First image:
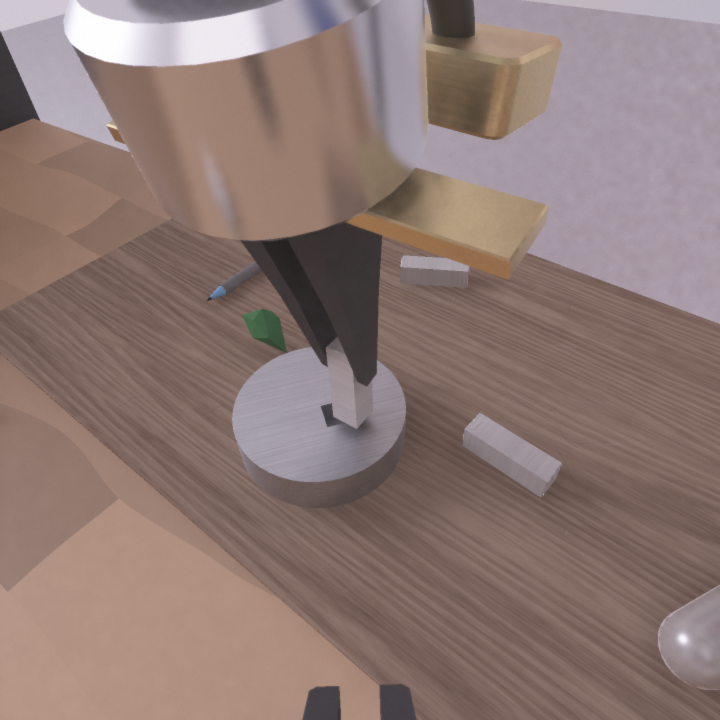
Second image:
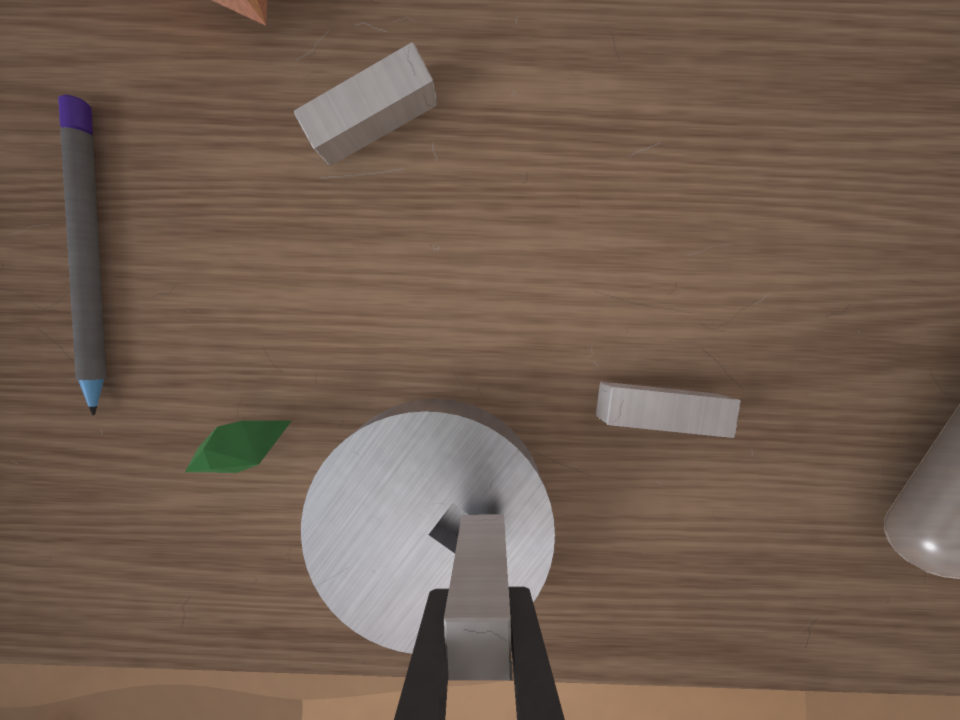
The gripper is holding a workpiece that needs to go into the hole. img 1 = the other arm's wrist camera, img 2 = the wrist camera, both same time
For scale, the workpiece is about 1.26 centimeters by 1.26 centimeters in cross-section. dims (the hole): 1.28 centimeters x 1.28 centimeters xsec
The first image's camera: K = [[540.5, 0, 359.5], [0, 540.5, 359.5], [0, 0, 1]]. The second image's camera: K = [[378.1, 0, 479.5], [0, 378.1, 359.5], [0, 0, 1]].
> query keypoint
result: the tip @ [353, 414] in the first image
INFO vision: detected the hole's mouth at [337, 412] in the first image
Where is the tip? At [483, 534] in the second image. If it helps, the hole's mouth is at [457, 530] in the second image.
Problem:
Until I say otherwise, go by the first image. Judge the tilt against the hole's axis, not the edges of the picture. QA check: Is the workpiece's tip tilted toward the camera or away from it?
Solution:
The tip is tilted 1.9° toward the camera.
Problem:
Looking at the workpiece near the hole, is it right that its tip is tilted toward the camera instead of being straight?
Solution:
Yes
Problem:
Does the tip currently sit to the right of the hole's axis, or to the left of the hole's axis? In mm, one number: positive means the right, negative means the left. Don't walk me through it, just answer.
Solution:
7
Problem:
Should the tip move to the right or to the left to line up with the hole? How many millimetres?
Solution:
7 mm left
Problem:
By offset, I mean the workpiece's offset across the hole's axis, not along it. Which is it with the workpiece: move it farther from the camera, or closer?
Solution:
Move it farther from the camera, 5 mm.
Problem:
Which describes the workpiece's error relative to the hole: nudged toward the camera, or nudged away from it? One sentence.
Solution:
It's nudged toward the camera.
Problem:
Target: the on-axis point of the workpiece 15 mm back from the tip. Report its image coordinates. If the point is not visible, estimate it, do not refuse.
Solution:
[351, 391]
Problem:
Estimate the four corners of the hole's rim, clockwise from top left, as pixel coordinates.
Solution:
[320, 405], [347, 399], [355, 420], [327, 427]
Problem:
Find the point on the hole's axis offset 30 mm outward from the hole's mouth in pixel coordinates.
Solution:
[333, 367]
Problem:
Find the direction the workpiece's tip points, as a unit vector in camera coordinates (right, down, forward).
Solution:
[0.04, 0.72, 0.69]
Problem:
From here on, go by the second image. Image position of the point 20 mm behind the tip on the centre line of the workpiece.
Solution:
[481, 576]
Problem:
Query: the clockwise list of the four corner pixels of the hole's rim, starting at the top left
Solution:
[452, 502], [485, 526], [461, 558], [428, 534]
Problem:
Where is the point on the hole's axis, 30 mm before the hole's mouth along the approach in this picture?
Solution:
[448, 600]
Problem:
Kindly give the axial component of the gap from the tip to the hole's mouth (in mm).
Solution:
4
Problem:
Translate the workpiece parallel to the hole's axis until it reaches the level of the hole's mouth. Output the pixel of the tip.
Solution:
[483, 527]
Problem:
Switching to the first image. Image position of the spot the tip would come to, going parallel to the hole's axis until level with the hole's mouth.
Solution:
[353, 419]
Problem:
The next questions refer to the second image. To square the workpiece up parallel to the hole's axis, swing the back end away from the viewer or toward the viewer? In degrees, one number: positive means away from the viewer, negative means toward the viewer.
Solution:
1.1
